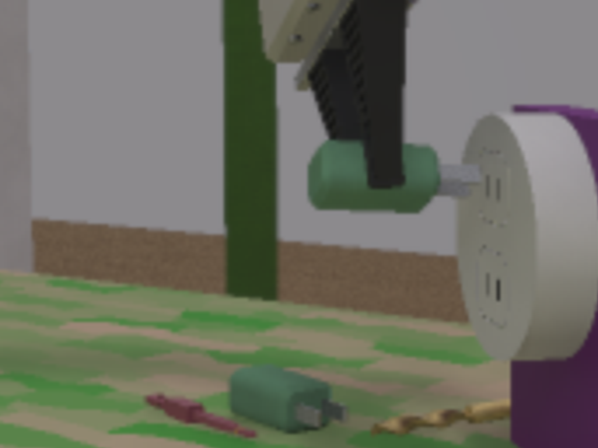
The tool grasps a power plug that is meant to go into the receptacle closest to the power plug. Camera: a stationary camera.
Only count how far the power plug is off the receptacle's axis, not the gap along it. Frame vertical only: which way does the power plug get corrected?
Toward the bottom

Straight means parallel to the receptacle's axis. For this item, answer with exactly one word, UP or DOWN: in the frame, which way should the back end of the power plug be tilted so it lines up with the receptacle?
DOWN
